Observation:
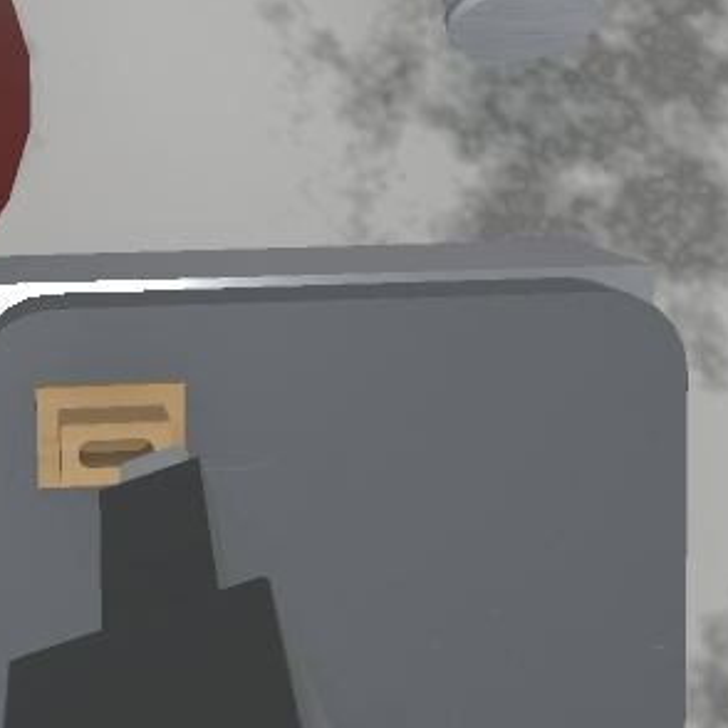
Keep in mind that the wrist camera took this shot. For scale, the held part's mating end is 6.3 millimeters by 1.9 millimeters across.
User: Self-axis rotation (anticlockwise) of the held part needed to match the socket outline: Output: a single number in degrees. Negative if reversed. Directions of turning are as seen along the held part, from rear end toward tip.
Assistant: -20

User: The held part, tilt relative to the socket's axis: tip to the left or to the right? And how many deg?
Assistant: right, 7°

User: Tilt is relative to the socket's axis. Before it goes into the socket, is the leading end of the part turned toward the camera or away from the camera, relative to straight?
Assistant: toward

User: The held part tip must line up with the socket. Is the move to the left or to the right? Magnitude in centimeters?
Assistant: left, 0.29 cm

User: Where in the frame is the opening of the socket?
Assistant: (116, 453)

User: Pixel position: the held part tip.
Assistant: (154, 461)

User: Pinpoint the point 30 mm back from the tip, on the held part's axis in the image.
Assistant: (174, 683)

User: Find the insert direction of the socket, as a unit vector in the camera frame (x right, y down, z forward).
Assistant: [-0.07, -0.06, 1.00]

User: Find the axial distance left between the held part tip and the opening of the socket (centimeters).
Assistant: 0.32 cm

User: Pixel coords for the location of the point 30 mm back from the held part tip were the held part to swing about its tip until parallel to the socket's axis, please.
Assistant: (202, 587)

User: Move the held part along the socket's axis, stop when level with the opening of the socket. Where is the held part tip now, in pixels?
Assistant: (150, 451)

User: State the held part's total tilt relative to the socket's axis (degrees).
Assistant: 14°
